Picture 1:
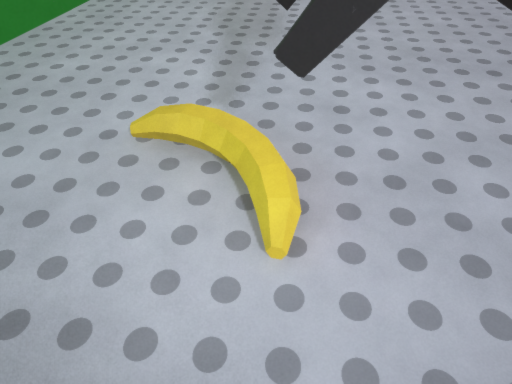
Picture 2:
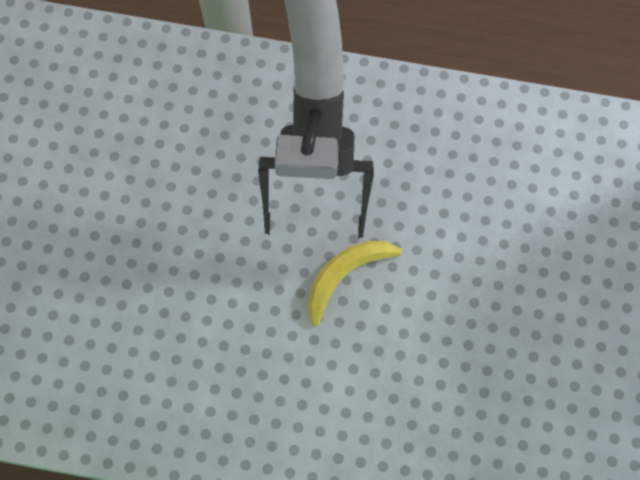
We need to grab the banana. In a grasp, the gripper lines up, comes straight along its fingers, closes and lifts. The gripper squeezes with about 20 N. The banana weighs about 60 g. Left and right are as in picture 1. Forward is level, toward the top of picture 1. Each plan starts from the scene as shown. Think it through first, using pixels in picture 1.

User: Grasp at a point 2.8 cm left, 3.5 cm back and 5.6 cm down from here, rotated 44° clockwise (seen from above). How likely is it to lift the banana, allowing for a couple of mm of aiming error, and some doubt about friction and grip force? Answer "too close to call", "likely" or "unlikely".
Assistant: Open fingertips: (162, 184) and (292, 110)
Their height above the table: 1.2 cm
Way in: clear.
The fingers overlap it by 2.3 cm from their tips.
Width at the pads: 2.9 cm
Once gripped, the pads press on it about 5° from head-on.
Weight: about 60 g
Center of mass: (226, 149)
The pads can hold that.
Answer: likely

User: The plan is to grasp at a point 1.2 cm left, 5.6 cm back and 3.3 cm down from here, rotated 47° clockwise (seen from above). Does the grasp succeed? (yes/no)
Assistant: Open fingertips: (174, 171) and (327, 93)
Their height above the table: 3.6 cm
Way in: clear.
Between the pads: nothing. They close 0.9 cm short of it.
Answer: no

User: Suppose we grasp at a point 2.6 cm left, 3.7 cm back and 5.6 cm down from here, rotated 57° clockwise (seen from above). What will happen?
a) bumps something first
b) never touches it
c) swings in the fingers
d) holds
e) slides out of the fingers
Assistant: Open fingertips: (156, 175) and (308, 119)
Their height above the table: 1.2 cm
Way in: clear.
The fingers overlap it by 2.3 cm from their tips.
Width at the pads: 2.7 cm
Once gripped, the pads press on it head-on.
Weight: about 60 g
Center of mass: (226, 149)
The pads can hold that.
Answer: d

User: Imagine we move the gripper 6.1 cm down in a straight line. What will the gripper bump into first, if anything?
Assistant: Path of the gripper's tip: (281, 26) to (278, 120)
Height above the table: 6.9 cm to 0.7 cm
After 4.9 cm, a finger hits the banana at (275, 149).
Answer: The banana

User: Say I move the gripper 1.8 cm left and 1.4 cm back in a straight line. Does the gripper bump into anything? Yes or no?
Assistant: Path of the gripper's tip: (281, 26) to (250, 35)
Height above the table: 6.9 cm to 6.9 cm
Nothing is in the way.
Answer: No
